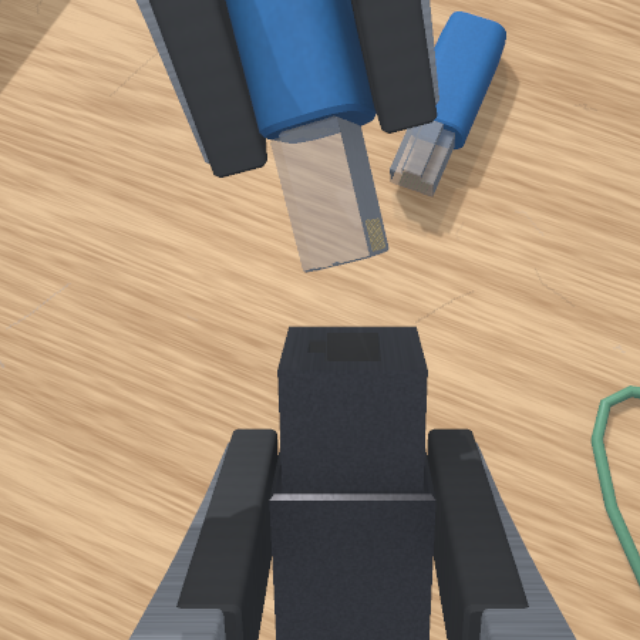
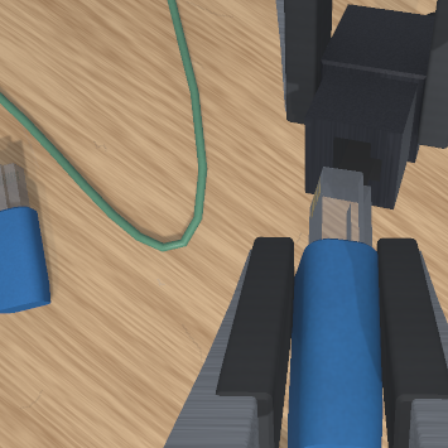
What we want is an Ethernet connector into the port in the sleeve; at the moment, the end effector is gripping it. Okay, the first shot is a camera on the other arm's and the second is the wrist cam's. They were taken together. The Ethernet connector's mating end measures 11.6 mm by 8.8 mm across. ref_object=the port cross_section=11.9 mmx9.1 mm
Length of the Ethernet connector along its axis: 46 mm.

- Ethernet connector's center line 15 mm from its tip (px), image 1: (321,128)
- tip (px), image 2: (335,189)
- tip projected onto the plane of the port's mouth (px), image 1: (353,356)
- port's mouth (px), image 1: (352,346)
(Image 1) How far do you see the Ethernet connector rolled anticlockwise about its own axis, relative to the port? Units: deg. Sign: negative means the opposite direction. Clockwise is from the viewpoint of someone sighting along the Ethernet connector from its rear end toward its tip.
-12.3
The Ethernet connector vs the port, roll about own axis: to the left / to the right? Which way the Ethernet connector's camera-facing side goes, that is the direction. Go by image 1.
left
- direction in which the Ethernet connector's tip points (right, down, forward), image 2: [0.02, -0.83, 0.56]
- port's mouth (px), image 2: (350,165)
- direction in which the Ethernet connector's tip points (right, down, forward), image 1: [0.24, 0.94, 0.22]
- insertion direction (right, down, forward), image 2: [0.26, -0.69, 0.67]
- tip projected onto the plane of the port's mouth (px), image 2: (351,147)
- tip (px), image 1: (353,260)
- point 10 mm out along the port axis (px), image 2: (337,201)
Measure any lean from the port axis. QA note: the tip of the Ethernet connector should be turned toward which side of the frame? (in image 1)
Left
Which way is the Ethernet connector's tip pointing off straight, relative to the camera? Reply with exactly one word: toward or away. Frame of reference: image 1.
toward
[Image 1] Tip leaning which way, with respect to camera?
Toward the camera.
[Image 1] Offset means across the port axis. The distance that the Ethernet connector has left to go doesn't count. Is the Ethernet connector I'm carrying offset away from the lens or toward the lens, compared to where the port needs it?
It's offset toward the lens.
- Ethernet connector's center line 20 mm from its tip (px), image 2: (334,293)
